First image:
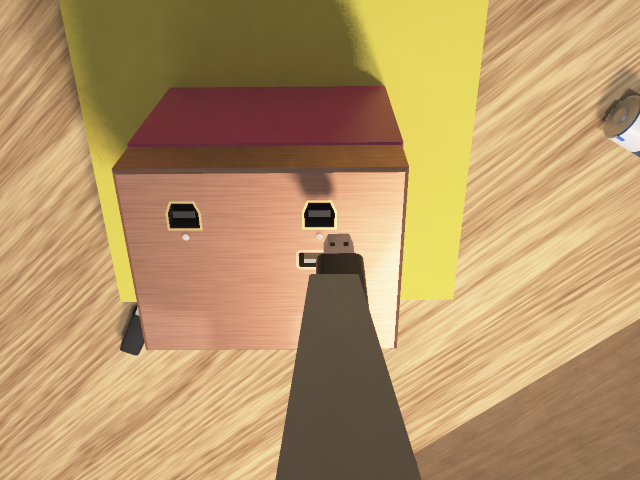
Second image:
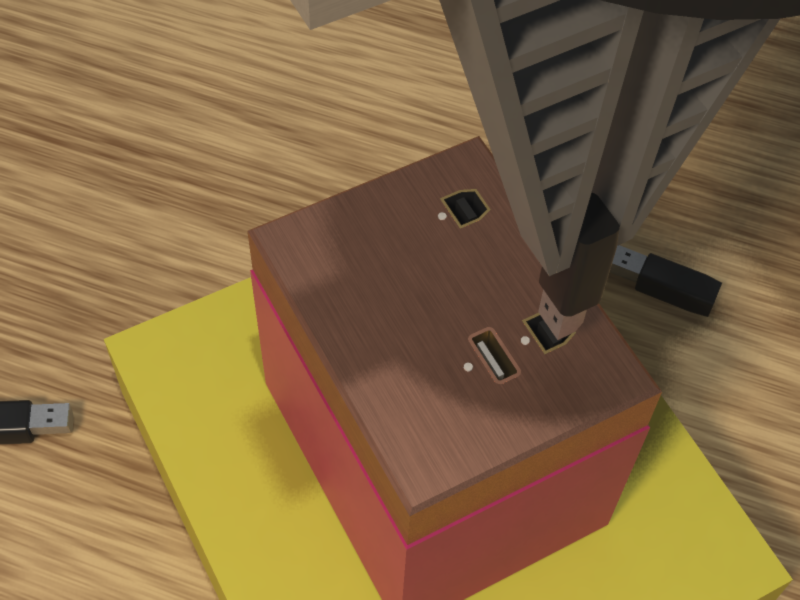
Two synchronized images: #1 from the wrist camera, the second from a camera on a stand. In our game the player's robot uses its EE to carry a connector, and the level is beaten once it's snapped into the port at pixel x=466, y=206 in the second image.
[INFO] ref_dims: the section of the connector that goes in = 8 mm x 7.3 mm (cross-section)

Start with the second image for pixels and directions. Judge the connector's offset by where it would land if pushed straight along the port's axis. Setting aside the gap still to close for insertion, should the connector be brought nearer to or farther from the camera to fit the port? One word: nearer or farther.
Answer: farther
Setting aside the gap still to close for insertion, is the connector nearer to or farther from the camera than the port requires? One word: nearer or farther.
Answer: nearer
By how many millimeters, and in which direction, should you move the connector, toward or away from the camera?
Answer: 35.5 mm away from the camera
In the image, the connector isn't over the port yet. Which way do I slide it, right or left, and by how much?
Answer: Left, 26.0 mm
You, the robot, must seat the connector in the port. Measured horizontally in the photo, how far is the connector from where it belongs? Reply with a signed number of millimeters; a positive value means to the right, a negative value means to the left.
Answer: +26.0 mm
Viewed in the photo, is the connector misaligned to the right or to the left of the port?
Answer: Right
